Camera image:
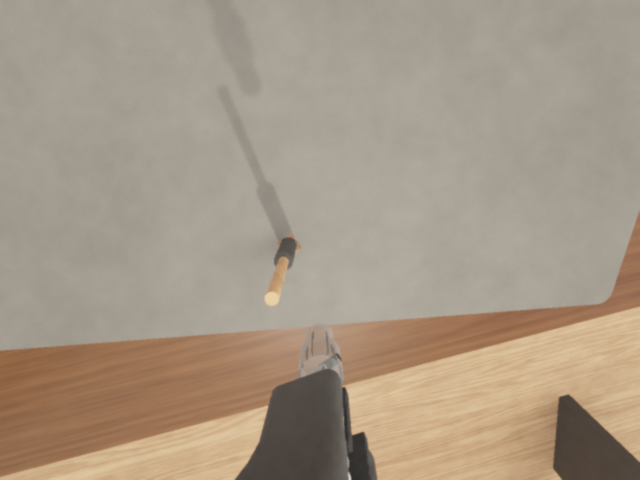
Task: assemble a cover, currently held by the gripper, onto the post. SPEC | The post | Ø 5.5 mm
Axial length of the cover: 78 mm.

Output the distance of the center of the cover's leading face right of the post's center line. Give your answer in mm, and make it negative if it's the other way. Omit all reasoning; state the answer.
19
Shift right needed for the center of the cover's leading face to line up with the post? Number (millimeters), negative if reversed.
-19
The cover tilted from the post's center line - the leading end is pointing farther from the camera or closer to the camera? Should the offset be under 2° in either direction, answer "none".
none
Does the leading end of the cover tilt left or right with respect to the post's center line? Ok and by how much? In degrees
1° right
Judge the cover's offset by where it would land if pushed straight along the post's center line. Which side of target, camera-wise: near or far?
Far.
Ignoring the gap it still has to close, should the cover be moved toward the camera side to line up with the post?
Yes
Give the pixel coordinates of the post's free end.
[271, 298]
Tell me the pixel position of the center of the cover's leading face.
[319, 335]
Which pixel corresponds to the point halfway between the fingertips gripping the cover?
[323, 423]
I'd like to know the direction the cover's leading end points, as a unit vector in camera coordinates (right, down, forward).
[-0.01, -0.15, 0.99]
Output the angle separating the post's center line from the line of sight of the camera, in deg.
19
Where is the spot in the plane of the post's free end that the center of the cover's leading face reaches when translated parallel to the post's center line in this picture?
[318, 325]
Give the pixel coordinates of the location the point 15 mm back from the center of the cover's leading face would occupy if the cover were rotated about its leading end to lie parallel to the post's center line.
[320, 354]
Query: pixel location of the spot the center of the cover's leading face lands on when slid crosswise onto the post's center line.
[269, 307]
